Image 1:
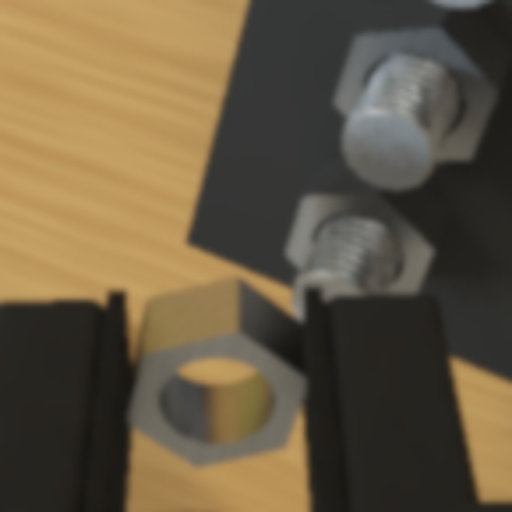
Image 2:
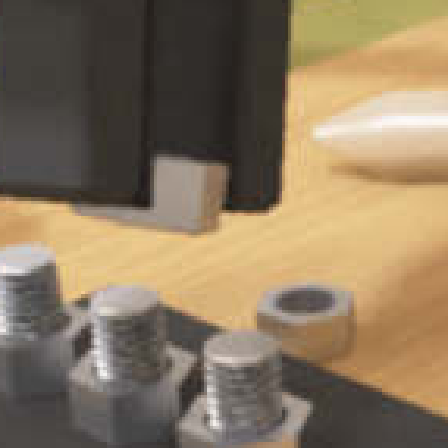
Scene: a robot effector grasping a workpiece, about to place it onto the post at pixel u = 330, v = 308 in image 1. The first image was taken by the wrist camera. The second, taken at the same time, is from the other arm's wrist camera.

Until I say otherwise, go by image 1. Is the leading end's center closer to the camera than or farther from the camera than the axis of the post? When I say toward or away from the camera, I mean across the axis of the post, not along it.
closer

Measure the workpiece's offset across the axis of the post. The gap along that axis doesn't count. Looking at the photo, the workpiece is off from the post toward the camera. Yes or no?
Yes

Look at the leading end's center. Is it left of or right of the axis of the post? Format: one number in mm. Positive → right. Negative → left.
-7

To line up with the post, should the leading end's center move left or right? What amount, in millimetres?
right, 7 mm

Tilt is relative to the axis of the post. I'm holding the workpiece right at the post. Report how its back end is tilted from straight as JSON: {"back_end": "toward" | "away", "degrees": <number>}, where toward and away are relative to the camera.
{"back_end": "toward", "degrees": 7}

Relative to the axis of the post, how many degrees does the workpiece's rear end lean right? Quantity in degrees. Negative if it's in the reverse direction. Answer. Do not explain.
19

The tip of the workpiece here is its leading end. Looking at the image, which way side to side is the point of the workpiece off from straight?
Left
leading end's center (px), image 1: [216, 343]
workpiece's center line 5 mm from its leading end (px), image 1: [217, 386]
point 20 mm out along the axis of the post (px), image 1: [255, 464]
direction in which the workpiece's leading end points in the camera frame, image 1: [-0.01, -0.60, 0.80]
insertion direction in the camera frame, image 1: [0.35, -0.56, 0.75]
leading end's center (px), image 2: [146, 223]
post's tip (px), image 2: [240, 344]
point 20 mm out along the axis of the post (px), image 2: [225, 160]
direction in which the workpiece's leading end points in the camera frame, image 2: [-0.16, 0.97, 0.20]
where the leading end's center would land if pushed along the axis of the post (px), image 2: [160, 352]
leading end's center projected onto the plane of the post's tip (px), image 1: [274, 240]

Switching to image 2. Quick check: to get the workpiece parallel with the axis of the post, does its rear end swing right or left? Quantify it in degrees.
left, 12°

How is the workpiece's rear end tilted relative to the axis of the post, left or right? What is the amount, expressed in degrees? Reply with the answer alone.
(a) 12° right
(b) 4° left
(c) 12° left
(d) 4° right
a
